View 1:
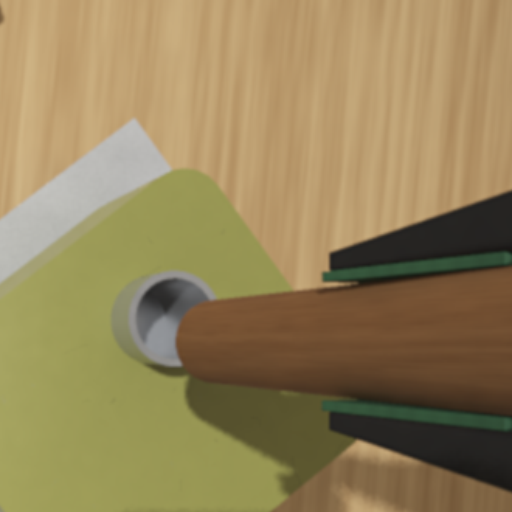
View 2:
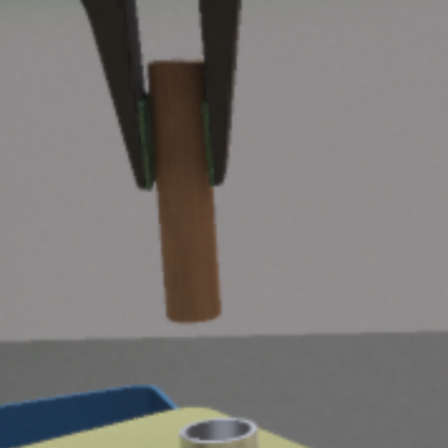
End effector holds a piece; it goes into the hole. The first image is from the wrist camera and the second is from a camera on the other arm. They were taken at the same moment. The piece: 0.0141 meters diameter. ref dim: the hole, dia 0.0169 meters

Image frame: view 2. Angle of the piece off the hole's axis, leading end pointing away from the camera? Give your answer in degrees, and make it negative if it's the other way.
0

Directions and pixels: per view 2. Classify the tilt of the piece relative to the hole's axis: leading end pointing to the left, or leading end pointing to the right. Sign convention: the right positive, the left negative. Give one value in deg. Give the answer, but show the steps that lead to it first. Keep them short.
Leading end at (194, 317)
50 mm back along its center line: (179, 118)
If it were straight, that would be at (179, 118)
The difference has a component of 0.3 px to the right
At about 4.1 px/mm, that's 0.3 / 4.1 = 0.1 mm
Its rear end leans asin(0.1 / 50) = 0° that way
So: 0

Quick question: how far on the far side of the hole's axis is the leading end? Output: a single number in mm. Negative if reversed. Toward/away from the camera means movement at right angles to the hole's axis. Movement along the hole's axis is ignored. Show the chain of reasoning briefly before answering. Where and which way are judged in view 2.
View 2: leading end at (194, 317), hole at (218, 430)
View 1: leading end at (213, 341), hole at (175, 318)
Let g be the gap along the axis, d the offset away from view 2's camera, and s the offset to the right in view 2
s ≈ -4.0 mm
In view 2 it looks 28.8 mm out along the axis: 0.95 g + 0.31 d = 28.8
In view 1 it looks 5.8 mm out along the axis: 0.43 g - 0.9 d - 0.05 s = 5.8
Solving: g = 28.0 mm, d = 7.1 mm
So: +7.1
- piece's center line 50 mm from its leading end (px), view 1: (468, 341)
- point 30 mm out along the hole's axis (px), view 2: (210, 314)
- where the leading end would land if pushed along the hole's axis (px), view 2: (202, 422)
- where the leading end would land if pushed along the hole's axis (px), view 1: (144, 341)
